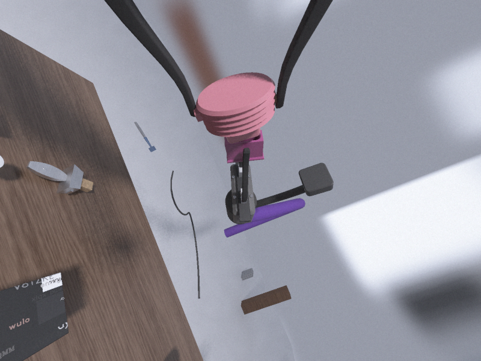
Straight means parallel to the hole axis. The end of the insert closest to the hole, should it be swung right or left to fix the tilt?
It should be swung left.
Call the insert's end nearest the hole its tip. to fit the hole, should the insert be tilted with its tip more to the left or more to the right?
left
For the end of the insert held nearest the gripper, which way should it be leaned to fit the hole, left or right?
right
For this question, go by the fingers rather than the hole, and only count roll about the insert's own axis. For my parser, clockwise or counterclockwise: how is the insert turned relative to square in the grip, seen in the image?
counterclockwise
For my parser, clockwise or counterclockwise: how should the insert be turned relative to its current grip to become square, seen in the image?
clockwise
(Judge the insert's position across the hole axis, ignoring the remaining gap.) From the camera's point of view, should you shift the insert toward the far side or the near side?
The far side
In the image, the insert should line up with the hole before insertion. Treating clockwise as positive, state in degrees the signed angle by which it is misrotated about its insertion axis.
-9°
